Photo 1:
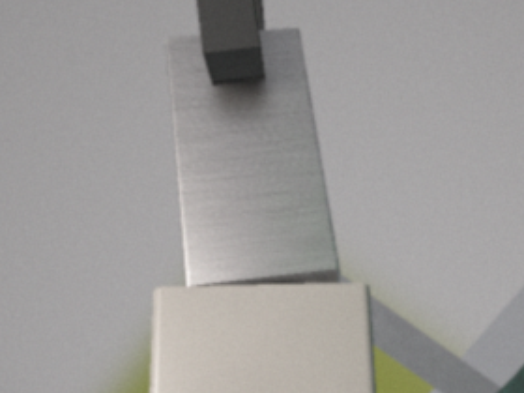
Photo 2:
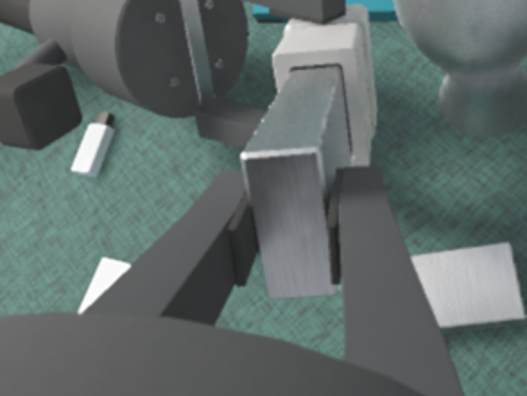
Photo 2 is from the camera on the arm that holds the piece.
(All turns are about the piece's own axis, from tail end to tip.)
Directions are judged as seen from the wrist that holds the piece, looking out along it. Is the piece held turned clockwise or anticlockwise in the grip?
anticlockwise

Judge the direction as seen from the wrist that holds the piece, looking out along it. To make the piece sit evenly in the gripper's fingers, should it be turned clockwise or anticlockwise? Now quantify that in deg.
3° clockwise

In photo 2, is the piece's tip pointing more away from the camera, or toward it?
away
